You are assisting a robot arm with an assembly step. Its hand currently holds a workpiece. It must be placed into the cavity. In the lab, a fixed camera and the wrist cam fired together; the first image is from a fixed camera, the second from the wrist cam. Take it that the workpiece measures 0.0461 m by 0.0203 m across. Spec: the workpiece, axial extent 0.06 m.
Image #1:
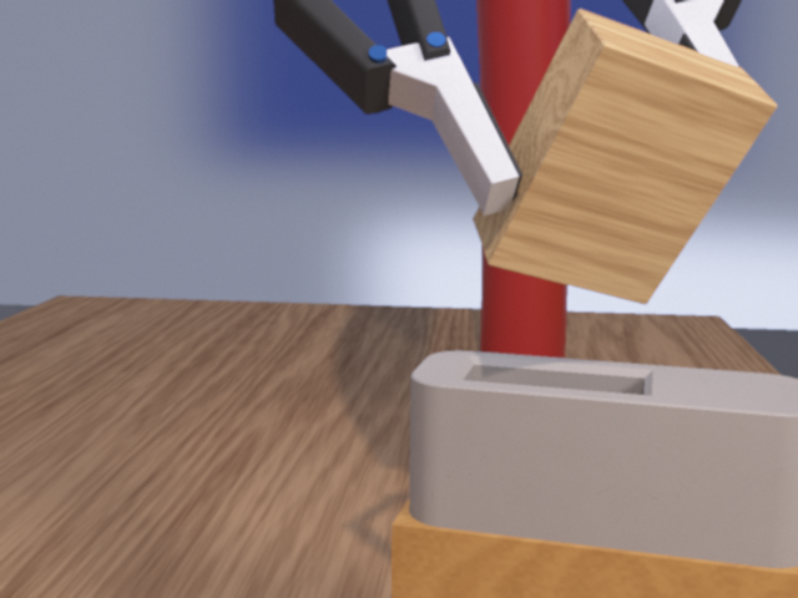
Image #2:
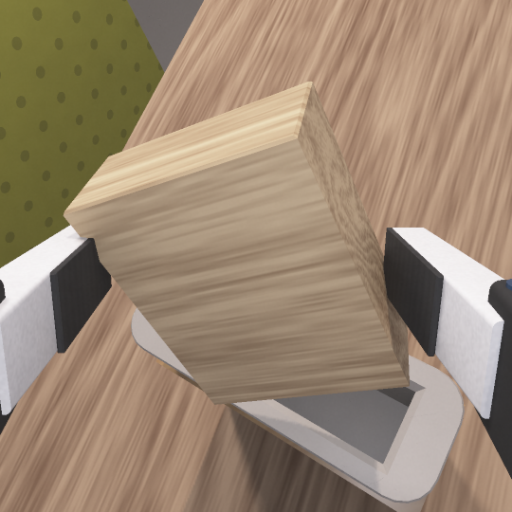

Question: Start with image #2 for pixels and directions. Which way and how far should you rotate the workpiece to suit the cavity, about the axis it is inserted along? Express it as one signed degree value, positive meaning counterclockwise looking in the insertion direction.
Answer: -28°

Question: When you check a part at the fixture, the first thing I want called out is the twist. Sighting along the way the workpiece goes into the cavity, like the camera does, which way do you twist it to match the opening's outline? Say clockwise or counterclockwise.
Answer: clockwise

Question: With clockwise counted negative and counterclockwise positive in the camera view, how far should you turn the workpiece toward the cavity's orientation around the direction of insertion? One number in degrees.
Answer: -28°

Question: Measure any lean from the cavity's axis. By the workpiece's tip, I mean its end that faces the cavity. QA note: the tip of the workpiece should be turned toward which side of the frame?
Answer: Left

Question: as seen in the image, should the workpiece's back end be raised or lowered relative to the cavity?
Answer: it should be lowered.
